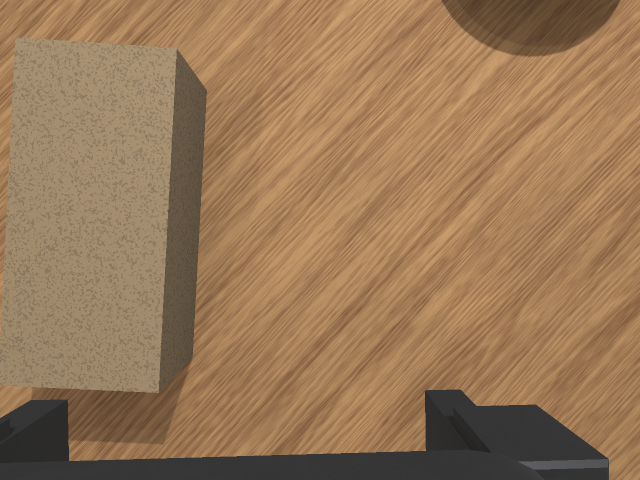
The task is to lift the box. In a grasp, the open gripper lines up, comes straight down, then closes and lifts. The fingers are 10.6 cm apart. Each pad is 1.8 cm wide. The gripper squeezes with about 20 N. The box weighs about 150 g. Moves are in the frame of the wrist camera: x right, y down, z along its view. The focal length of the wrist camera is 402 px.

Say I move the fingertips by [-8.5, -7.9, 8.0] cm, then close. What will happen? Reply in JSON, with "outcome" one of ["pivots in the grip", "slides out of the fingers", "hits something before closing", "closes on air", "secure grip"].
{"outcome": "secure grip"}
